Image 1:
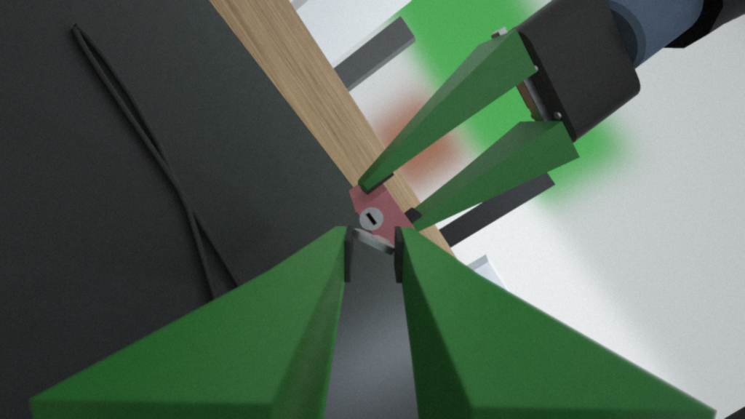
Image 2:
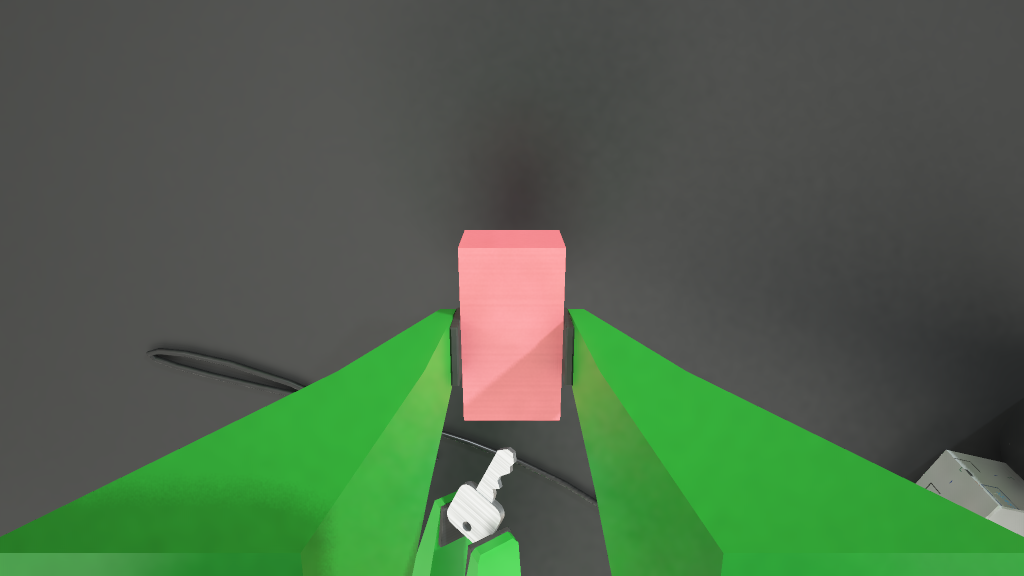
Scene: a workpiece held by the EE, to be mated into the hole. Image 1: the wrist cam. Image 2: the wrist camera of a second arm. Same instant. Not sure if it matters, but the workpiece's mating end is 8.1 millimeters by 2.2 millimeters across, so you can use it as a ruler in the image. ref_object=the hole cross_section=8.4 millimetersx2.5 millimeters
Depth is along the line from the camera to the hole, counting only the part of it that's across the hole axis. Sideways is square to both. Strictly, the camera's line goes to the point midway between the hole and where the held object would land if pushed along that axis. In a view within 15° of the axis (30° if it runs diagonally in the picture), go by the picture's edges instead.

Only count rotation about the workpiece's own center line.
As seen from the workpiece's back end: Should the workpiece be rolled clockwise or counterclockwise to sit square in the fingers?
counterclockwise
